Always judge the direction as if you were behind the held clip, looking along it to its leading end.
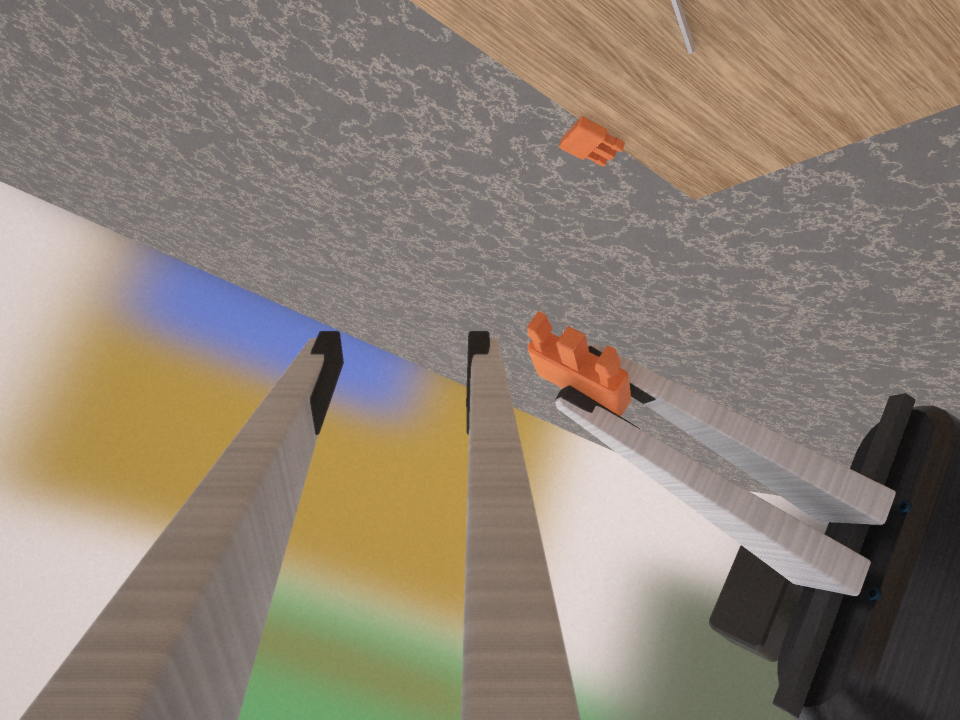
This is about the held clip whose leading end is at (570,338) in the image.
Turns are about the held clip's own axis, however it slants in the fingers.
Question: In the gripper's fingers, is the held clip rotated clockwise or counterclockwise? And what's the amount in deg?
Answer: Counterclockwise, 5°
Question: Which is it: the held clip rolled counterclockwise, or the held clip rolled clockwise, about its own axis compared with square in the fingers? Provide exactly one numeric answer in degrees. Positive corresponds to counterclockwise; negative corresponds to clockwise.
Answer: 5
